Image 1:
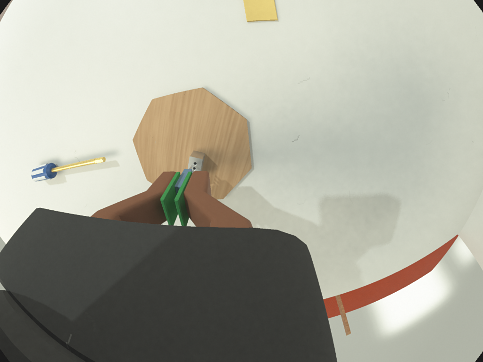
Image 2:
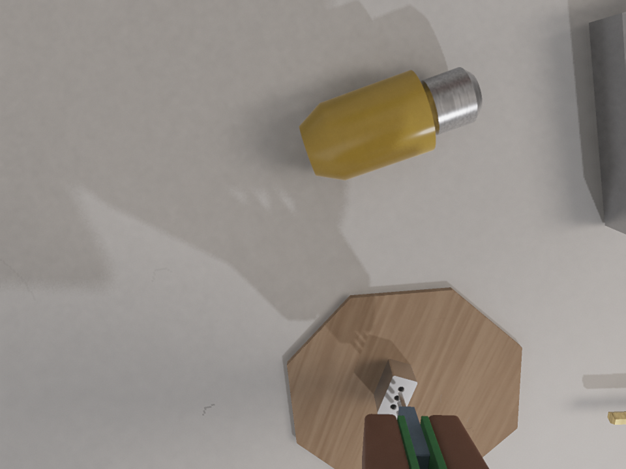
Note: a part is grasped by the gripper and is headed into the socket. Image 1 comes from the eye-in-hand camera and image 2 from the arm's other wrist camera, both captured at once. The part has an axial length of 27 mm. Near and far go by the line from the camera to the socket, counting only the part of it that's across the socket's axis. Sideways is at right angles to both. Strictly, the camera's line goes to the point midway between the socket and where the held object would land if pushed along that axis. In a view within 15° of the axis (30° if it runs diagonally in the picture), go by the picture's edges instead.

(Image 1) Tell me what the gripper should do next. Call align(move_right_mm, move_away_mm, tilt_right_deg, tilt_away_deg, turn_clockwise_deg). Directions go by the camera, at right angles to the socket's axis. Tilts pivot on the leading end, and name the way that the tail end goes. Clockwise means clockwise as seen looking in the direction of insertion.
align(0.1, -0.2, 0, 0, 16)
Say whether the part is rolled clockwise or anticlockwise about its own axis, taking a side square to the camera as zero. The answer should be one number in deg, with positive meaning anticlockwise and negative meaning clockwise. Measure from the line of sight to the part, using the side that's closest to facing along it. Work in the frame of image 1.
30.5
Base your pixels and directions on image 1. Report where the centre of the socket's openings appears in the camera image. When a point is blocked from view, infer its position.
[194, 168]
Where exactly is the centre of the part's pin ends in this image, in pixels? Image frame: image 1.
[193, 170]
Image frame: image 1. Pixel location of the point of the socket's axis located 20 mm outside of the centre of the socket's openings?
[186, 186]
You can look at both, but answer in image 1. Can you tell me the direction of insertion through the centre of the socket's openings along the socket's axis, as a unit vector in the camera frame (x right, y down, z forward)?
[-0.01, -0.53, 0.85]
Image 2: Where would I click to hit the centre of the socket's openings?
[397, 398]
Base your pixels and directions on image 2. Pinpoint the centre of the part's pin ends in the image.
[399, 403]
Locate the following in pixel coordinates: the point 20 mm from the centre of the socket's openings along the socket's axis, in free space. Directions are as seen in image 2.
[410, 446]
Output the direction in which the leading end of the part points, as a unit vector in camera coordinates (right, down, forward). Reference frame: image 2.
[0.00, -0.30, 0.96]
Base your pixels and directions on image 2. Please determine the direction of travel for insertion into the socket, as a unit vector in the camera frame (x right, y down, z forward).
[0.01, -0.29, 0.96]
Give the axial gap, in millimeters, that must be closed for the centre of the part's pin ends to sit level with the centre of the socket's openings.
2 mm
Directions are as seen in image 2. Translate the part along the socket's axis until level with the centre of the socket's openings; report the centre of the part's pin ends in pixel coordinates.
[397, 398]
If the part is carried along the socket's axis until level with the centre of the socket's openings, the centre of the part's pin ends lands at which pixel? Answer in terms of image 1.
[193, 168]
